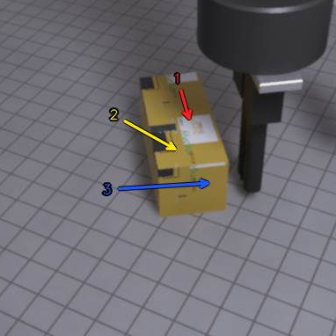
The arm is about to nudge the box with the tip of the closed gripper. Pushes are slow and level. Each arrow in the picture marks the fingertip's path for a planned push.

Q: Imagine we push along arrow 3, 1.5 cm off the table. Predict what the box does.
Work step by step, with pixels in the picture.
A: The push goes from (119, 188) to (207, 183).
In the picture, it goes mostly right.
The center of mass is at (180, 140). Projected to the push's height, it's at (180, 147).
The push's line passes below the center of mass.
Pushing right, below the center of mass, turns it counterclockwise.
Answer: It slides, and turns counterclockwise by about 35° (seen from above).
